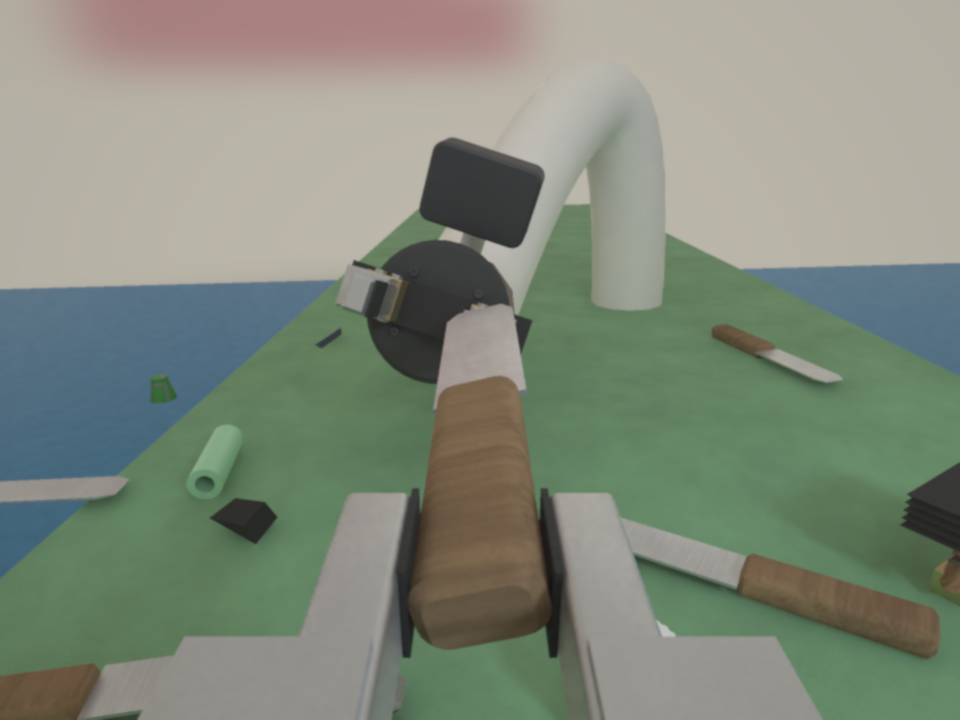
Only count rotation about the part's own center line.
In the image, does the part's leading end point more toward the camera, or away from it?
Away

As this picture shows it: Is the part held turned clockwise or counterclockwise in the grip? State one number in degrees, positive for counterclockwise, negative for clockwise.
14
